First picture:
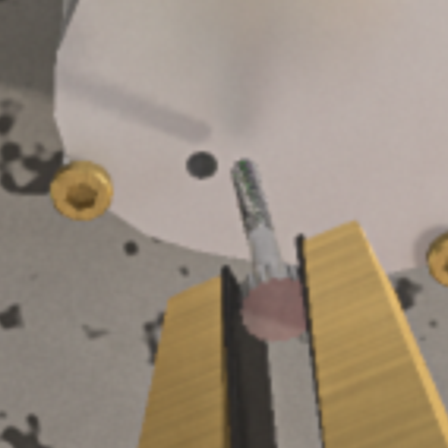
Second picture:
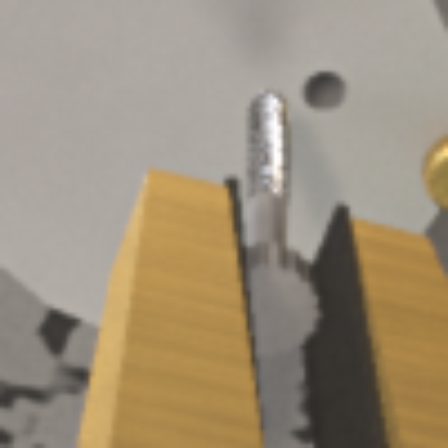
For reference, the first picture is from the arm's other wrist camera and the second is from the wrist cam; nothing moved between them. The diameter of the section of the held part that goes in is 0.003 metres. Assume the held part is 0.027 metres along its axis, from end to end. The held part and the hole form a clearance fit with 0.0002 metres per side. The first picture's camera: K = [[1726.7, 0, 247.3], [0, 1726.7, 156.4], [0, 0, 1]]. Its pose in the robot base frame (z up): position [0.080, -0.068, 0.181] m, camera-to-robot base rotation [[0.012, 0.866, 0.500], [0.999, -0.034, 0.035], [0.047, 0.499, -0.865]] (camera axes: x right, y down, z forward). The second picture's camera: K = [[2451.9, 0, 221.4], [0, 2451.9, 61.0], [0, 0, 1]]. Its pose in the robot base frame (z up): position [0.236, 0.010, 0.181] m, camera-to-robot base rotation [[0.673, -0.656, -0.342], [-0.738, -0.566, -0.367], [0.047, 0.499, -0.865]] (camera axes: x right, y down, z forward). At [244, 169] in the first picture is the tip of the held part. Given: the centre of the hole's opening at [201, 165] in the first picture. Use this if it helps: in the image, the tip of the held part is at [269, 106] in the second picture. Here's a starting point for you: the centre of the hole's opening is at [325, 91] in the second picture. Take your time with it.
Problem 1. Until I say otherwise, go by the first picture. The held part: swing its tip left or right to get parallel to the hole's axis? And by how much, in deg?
right, 4.3°
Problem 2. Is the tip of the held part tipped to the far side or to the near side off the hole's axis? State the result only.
far side
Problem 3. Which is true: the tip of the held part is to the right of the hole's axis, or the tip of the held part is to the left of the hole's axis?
right
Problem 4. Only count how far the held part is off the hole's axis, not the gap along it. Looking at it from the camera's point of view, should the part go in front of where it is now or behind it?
behind
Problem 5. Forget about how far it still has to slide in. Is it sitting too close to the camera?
Yes
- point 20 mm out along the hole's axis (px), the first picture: [206, 267]
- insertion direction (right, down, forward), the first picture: [-0.05, -0.50, 0.87]
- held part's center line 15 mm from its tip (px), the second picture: [267, 212]
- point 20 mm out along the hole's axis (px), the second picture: [348, 237]
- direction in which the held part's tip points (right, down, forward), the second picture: [0.03, -0.48, 0.88]
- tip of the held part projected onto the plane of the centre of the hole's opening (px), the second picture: [265, 75]
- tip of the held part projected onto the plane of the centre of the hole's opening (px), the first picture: [242, 148]
